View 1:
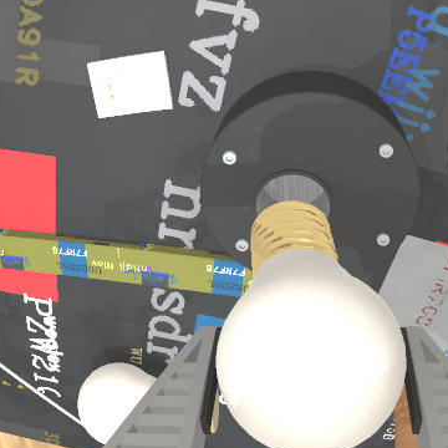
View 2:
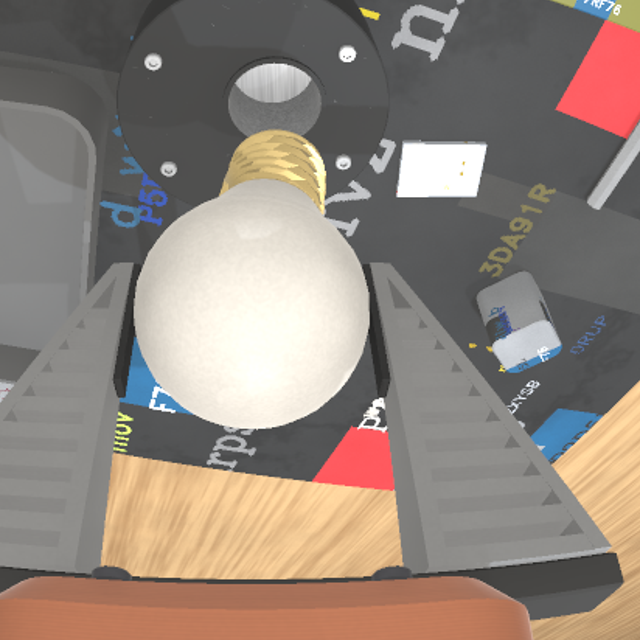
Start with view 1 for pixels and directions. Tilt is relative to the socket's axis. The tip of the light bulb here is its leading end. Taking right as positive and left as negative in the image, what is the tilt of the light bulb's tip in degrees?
-7°
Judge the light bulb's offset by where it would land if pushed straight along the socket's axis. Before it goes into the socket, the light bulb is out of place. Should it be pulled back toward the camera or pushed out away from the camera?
Pushed out
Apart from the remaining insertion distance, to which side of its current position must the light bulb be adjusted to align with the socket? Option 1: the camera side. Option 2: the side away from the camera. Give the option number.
2
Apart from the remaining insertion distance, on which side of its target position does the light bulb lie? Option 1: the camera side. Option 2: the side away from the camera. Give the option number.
1
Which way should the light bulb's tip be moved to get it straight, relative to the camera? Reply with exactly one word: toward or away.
away
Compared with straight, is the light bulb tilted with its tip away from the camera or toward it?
It's tilted with its tip toward the camera.
